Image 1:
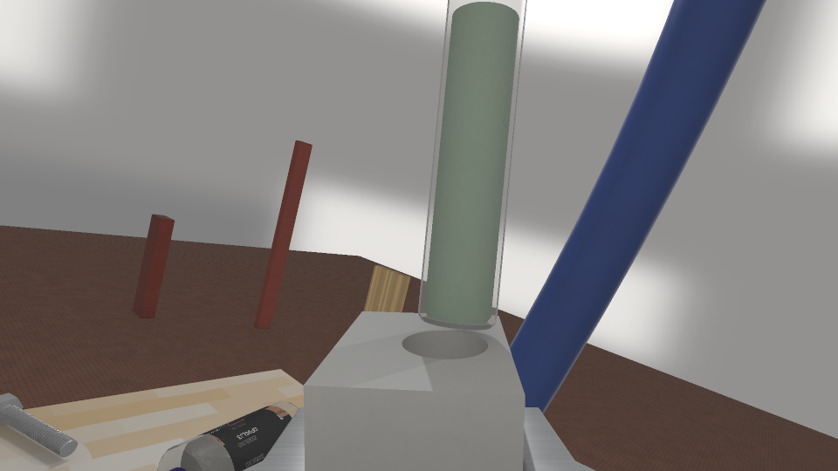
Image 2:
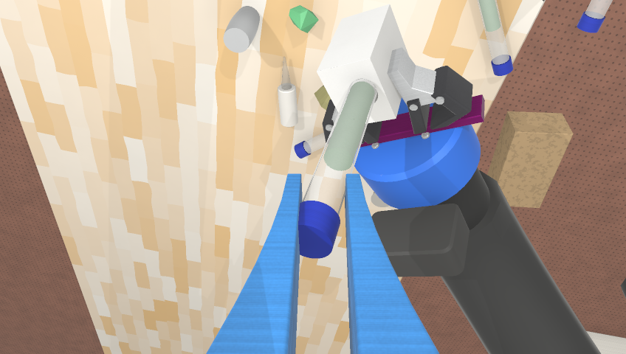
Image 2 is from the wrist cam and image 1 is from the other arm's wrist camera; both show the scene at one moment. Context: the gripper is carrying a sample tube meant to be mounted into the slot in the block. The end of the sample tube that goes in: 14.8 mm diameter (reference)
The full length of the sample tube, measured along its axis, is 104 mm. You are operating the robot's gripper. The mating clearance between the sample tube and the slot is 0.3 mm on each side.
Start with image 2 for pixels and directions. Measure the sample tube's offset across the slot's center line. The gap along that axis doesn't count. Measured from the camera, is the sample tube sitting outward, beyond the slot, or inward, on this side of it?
Inward

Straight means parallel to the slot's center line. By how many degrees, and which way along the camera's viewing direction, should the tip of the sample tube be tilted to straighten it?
8° toward the camera

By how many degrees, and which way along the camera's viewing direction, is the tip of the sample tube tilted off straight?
8° away from the camera

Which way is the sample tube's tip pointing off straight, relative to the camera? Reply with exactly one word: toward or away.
away
